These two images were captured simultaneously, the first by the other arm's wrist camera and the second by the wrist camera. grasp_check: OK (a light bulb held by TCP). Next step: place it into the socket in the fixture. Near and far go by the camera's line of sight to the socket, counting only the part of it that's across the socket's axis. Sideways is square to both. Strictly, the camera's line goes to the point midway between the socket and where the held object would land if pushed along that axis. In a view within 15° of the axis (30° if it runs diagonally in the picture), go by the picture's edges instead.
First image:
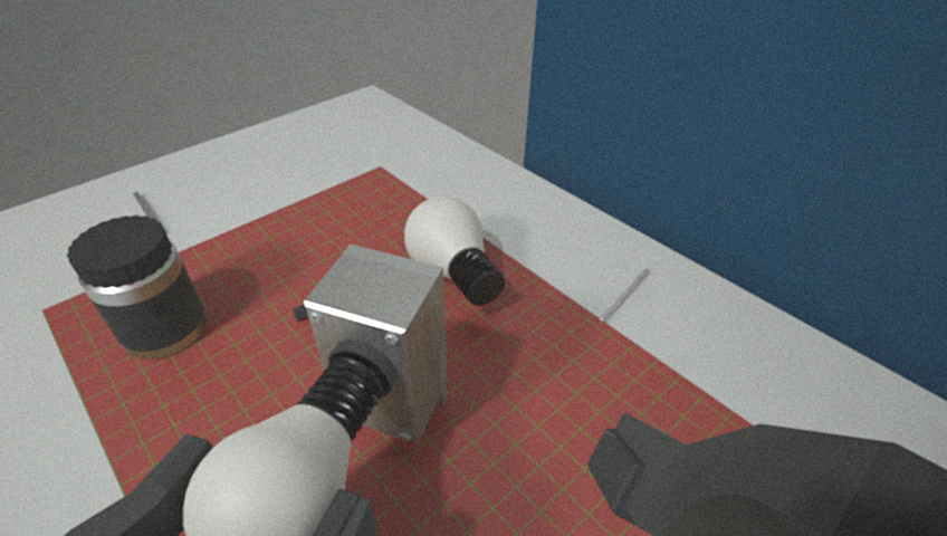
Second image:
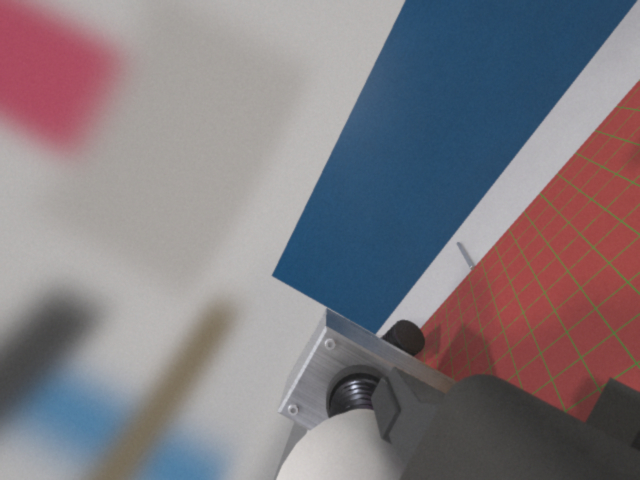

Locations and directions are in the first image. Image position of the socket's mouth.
(359, 374)
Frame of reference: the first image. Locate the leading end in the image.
(357, 378)
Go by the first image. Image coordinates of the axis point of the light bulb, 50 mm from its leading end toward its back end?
(280, 483)
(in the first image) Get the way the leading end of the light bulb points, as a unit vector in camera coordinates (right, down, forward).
[0.39, -0.60, 0.70]
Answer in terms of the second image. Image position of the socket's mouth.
(360, 404)
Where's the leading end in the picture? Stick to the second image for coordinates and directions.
(361, 407)
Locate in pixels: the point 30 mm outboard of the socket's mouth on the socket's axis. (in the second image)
(368, 448)
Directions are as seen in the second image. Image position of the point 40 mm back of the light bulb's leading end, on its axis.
(365, 476)
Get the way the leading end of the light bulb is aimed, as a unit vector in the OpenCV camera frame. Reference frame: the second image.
[0.09, -0.03, 1.00]
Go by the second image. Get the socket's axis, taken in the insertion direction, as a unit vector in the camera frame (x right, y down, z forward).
[0.03, -0.01, 1.00]
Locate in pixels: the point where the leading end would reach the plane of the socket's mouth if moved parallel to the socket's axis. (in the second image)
(361, 404)
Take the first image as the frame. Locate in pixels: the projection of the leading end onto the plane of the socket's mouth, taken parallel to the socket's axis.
(359, 374)
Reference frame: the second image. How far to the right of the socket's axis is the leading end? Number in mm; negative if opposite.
0
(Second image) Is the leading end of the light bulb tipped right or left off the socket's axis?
right
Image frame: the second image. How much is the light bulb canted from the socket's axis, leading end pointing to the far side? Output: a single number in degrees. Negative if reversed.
-1
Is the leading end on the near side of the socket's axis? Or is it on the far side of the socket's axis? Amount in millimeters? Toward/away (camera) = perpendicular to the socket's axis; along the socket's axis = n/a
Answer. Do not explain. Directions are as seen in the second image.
0 mm
